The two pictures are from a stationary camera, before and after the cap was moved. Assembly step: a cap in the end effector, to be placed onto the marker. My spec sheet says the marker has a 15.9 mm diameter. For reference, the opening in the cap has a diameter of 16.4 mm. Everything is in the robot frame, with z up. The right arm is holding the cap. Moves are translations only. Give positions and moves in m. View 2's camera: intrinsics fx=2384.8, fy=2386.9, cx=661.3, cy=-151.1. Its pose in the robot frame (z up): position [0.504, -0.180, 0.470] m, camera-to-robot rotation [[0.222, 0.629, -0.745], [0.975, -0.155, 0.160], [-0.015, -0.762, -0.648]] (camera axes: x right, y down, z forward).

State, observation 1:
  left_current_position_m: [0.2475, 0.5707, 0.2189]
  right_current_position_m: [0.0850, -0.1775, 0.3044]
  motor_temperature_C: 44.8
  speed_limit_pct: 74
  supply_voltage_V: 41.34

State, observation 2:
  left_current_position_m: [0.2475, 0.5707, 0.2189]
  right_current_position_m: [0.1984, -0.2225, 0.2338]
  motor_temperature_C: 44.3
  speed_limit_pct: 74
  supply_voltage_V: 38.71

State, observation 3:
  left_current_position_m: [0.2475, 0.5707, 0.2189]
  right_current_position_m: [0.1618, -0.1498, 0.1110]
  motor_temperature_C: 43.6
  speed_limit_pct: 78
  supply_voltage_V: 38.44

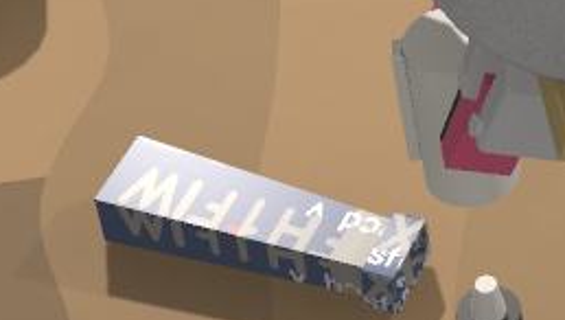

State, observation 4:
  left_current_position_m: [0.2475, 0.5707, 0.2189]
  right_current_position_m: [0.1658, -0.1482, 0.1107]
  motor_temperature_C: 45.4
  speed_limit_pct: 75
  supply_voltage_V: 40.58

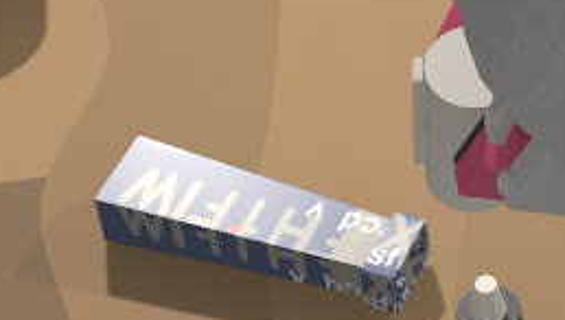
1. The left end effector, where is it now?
[0.2475, 0.5707, 0.2189]

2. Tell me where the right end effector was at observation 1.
[0.0850, -0.1775, 0.3044]
